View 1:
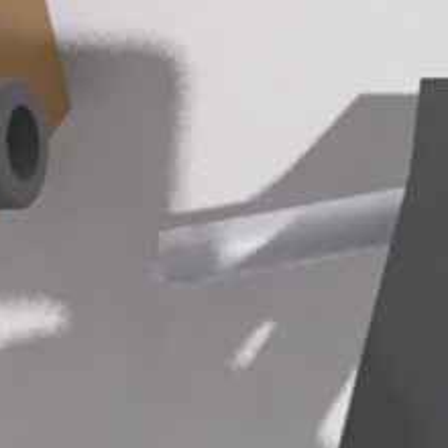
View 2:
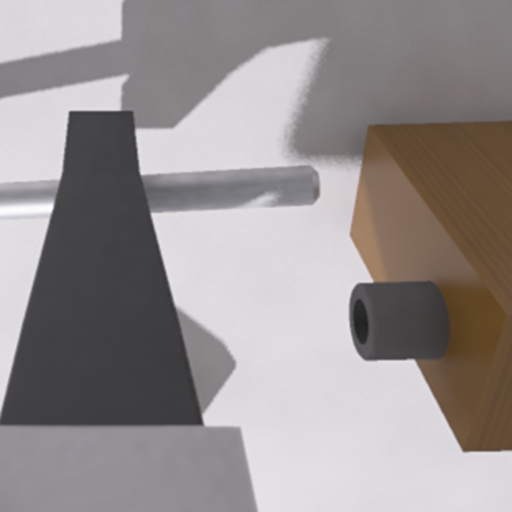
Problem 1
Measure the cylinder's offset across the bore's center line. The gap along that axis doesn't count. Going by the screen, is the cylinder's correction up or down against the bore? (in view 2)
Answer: The correction is down on the screen.
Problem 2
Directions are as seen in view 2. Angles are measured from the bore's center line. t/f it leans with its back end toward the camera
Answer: false
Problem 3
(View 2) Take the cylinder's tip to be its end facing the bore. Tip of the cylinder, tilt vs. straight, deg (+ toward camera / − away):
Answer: 9°
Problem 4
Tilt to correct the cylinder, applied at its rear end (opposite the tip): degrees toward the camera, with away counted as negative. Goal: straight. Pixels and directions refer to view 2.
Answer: 9°
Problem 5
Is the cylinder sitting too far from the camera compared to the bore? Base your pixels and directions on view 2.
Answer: No
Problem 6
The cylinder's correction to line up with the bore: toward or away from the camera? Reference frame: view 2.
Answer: Away
